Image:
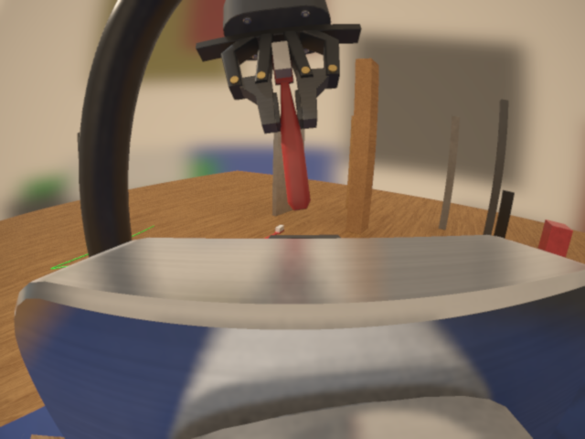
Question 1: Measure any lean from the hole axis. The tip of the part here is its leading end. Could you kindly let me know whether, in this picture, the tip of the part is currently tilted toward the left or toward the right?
The tip is tilted toward the right.
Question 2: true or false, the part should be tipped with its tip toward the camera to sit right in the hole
false
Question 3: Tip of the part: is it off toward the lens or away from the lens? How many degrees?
Toward the lens, 12.1°
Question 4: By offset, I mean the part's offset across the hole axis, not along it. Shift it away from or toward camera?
Toward
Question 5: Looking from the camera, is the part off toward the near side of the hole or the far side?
Far side
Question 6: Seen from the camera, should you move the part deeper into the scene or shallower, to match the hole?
Shallower
